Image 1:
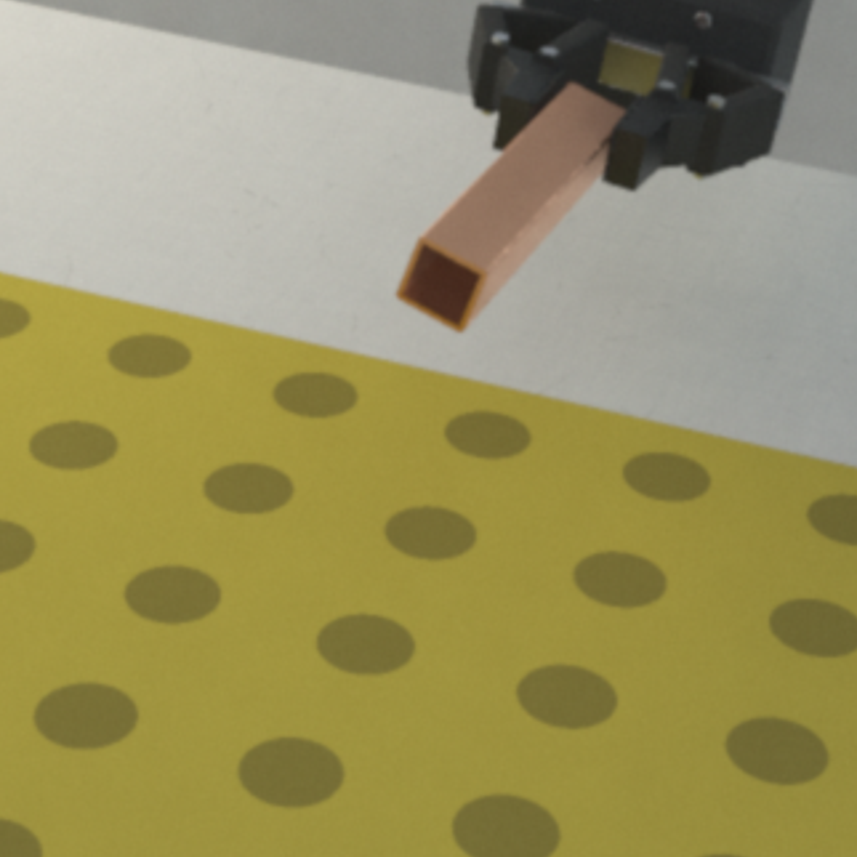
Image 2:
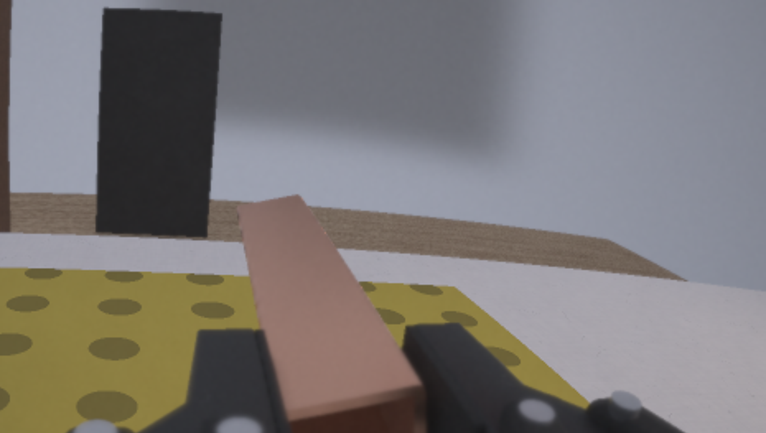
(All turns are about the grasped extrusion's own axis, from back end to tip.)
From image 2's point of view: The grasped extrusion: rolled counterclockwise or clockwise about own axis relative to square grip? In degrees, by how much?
counterclockwise, 11.4°
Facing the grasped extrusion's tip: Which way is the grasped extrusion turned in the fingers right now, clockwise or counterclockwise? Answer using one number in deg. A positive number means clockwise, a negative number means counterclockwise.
11.4
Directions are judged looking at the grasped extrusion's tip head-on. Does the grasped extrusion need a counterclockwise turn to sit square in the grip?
yes
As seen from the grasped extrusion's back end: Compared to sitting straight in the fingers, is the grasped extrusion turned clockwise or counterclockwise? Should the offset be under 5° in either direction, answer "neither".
counterclockwise
